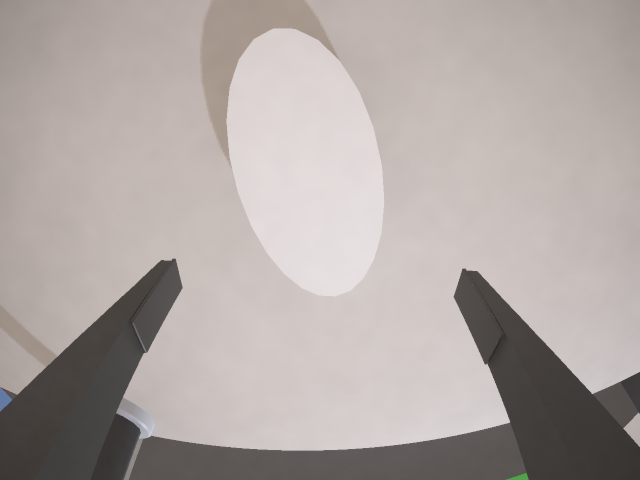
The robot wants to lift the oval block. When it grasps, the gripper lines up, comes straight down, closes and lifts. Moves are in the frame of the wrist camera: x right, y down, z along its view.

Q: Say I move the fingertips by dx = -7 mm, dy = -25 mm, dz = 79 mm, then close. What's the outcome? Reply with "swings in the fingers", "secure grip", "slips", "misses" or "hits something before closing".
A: secure grip

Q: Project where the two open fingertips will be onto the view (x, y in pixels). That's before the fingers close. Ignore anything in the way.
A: (226, 216) and (390, 221)
